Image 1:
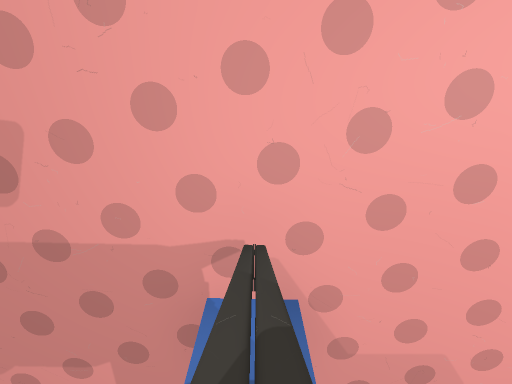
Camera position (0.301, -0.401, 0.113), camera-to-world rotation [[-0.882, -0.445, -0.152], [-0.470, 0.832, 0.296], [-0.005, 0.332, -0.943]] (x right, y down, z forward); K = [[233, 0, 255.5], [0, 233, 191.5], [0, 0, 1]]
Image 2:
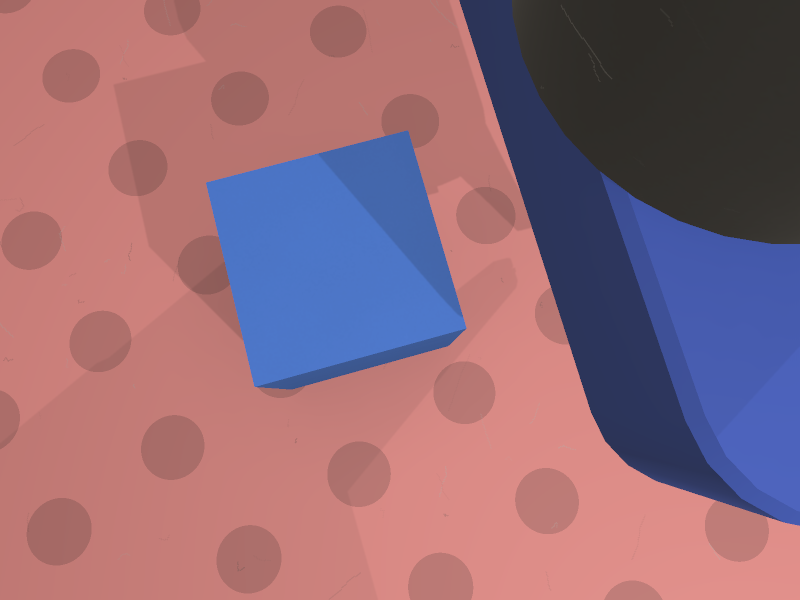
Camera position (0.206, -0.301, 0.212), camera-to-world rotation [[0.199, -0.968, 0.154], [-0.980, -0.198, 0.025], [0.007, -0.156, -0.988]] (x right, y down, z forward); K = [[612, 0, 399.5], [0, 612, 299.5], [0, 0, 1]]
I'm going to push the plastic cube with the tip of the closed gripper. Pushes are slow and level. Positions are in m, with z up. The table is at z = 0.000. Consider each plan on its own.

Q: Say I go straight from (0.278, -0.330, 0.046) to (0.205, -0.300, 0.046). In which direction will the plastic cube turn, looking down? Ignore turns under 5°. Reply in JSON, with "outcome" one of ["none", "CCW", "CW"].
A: {"outcome": "CW"}

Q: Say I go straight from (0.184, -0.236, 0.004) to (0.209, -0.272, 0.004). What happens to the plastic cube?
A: It slides, and turns counterclockwise by about 15° (seen from above).

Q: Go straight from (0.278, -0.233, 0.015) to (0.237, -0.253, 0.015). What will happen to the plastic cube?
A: It slides, and turns counterclockwise by about 25° (seen from above).

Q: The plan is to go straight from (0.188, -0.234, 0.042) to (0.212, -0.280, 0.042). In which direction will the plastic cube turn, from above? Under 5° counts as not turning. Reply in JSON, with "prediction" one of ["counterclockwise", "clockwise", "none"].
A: {"prediction": "counterclockwise"}

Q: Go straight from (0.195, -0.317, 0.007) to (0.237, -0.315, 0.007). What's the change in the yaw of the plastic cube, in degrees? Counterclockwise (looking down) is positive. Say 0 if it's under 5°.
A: 25

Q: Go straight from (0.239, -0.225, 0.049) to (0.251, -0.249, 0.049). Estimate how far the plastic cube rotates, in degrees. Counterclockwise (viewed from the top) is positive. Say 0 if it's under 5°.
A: -9

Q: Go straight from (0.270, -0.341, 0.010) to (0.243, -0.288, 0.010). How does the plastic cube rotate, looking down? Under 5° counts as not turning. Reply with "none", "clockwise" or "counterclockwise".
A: none

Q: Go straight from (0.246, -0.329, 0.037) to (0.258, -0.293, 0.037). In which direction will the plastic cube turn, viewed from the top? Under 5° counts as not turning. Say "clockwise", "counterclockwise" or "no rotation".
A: counterclockwise

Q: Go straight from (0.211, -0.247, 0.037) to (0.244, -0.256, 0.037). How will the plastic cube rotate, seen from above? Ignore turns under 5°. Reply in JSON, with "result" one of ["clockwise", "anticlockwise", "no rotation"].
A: {"result": "clockwise"}

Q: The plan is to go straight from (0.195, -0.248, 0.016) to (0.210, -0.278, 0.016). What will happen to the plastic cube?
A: It slides, and turns counterclockwise by about 25° (seen from above).

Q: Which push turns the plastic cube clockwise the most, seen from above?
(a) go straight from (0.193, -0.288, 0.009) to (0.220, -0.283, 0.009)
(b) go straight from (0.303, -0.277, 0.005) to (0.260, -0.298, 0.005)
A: (b)
